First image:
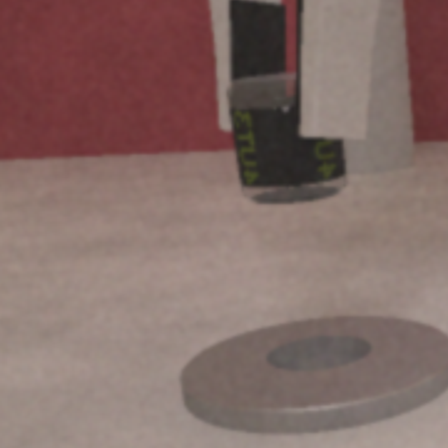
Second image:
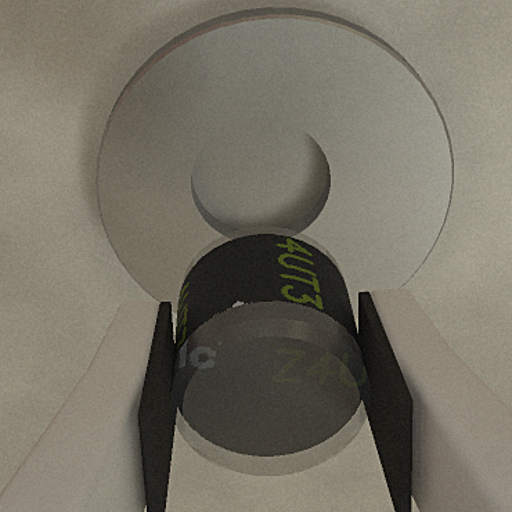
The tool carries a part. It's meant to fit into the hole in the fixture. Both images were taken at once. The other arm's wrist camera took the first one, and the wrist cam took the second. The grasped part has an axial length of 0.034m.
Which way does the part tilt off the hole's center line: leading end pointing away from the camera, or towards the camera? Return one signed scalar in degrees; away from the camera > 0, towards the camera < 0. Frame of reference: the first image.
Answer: 0
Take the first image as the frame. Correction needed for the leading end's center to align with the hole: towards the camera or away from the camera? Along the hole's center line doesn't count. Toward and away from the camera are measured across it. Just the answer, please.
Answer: towards
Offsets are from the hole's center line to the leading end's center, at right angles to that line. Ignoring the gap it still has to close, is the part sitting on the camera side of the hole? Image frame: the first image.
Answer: No
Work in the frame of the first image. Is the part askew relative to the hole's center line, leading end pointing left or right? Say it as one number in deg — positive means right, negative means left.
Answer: 0
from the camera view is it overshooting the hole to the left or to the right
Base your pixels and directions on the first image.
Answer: to the left
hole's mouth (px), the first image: (319, 352)
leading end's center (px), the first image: (295, 194)
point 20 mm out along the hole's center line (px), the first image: (311, 293)
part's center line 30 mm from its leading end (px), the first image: (282, 91)
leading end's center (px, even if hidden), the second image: (262, 294)
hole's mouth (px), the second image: (260, 183)
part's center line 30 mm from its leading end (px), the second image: (270, 393)
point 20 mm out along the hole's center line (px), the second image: (264, 220)
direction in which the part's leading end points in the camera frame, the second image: [-0.03, -0.45, 0.89]
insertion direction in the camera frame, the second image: [-0.03, -0.45, 0.89]
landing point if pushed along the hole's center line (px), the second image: (253, 183)
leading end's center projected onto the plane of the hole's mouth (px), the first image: (316, 351)
